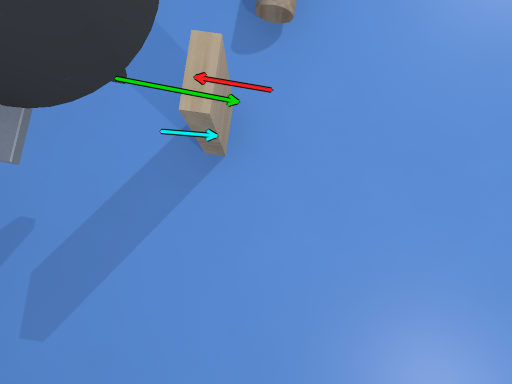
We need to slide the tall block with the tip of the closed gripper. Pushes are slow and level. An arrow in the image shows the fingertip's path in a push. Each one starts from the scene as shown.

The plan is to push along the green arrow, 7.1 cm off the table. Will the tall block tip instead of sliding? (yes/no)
yes

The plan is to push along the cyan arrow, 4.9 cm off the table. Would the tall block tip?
Yes.
